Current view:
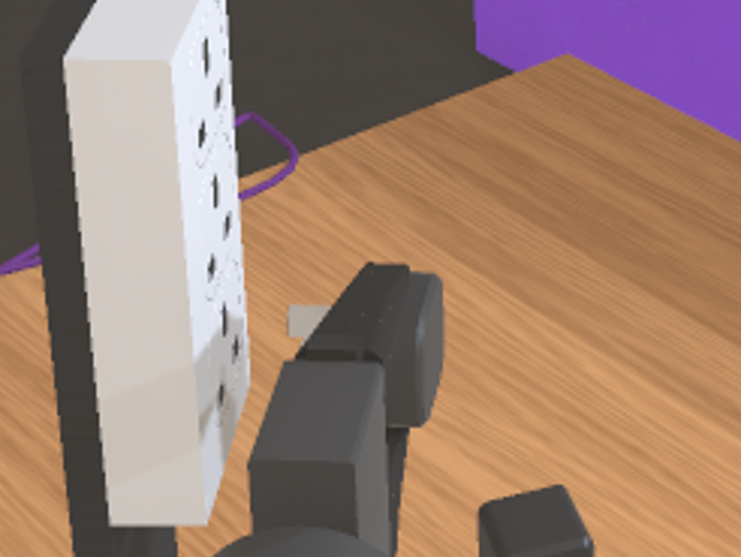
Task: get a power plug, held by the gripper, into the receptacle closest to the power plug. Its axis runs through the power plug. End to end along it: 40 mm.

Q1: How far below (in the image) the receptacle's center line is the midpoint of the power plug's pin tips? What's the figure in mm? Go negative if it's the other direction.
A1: 0

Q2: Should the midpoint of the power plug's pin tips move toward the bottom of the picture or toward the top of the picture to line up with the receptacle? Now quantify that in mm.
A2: 0 mm

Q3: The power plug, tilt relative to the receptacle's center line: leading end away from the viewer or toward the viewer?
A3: Away

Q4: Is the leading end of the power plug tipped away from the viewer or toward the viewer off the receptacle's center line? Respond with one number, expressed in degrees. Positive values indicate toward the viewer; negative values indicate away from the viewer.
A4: -3.3

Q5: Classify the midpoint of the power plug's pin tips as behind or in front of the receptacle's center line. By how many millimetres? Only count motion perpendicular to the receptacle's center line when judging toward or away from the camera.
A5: Hard to tell from this view: somewhere between 10 mm in front and 9 mm behind. I'd look again from closer, or from another side.
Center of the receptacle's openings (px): (226, 342)
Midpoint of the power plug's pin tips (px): (290, 343)
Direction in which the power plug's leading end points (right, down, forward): [-1.00, -0.05, -0.03]
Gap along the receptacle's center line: 17 mm
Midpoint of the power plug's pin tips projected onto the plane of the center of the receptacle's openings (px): (225, 342)
